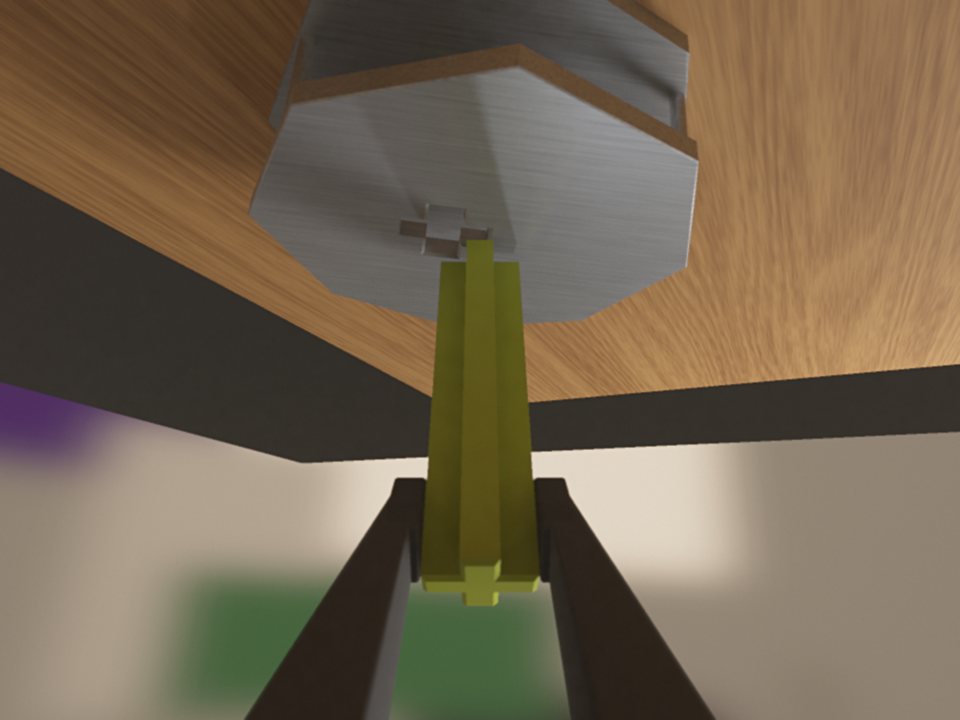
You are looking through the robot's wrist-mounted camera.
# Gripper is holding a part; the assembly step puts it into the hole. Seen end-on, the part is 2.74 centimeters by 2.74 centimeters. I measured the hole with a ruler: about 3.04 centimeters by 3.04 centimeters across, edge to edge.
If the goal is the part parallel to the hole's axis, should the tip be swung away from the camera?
no
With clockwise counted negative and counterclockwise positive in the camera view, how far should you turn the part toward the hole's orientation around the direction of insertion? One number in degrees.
-8.3°
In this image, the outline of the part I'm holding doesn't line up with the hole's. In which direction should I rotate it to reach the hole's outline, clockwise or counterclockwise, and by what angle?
Clockwise, 8.3°.
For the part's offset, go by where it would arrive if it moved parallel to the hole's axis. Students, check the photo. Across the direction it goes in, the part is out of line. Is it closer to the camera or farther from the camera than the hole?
Farther
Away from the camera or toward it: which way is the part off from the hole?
away
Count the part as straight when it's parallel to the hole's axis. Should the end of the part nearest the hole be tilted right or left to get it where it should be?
right
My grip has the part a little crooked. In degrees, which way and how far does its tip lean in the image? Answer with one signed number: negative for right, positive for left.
1.7°
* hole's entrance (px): [443, 233]
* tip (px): [480, 268]
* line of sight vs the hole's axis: 58.2°
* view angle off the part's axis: 40.5°
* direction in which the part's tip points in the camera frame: [0.00, -0.76, 0.65]
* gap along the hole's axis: 6 mm
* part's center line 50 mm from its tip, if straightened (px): [471, 403]
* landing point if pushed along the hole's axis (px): [480, 253]
